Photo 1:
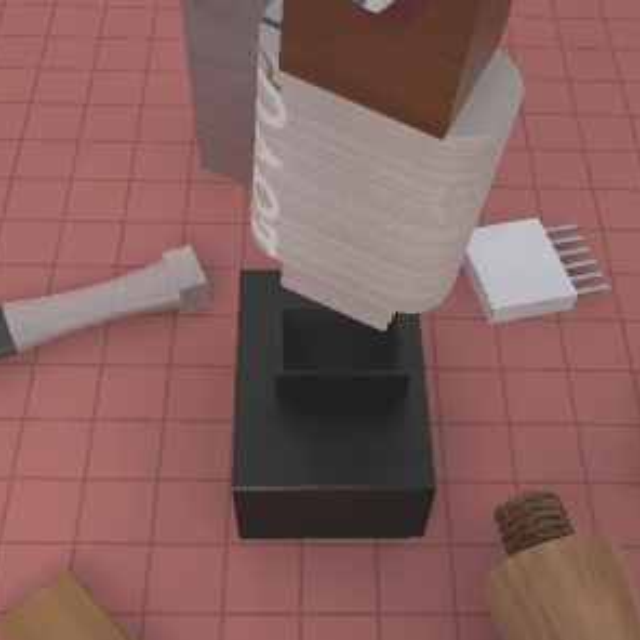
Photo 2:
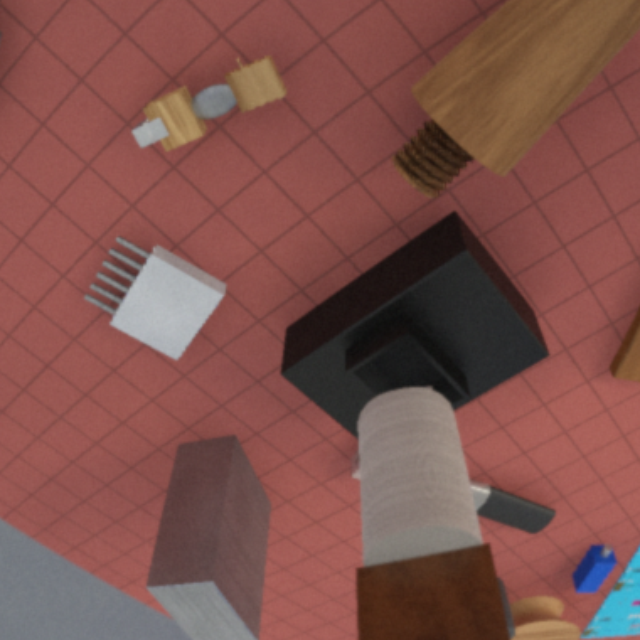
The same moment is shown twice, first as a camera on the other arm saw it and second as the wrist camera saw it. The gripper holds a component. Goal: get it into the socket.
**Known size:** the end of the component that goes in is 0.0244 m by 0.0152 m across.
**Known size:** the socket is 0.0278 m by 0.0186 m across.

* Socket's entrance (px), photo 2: (409, 385)
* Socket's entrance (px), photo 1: (341, 339)
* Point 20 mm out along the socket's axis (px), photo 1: (345, 276)
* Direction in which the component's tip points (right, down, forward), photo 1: [-0.12, 0.41, 0.91]
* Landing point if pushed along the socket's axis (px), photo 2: (406, 385)
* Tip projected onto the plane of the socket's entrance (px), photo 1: (344, 337)
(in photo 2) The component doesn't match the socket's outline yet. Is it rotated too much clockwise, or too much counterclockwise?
It's rotated too much clockwise.
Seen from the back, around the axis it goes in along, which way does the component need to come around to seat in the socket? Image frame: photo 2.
Counterclockwise
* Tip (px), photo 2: (410, 427)
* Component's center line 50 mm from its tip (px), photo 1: (386, 88)
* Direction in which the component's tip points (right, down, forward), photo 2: [-0.02, -0.59, 0.81]
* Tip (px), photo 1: (347, 285)
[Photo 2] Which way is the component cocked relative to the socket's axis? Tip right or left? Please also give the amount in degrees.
Left, 2°
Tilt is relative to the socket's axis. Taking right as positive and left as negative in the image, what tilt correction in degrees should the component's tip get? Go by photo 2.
2°
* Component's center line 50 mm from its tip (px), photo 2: (431, 576)
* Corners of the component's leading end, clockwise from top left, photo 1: (312, 241), (408, 283), (382, 331), (284, 287)
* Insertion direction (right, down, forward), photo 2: [0.00, -0.68, 0.73]
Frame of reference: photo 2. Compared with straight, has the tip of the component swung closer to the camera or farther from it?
farther
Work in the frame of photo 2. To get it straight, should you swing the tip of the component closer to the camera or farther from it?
closer
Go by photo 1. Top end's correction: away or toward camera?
away
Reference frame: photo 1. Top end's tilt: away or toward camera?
toward
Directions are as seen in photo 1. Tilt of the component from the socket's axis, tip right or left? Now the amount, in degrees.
Left, 5°
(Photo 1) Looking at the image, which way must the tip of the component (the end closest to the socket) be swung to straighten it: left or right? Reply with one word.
right
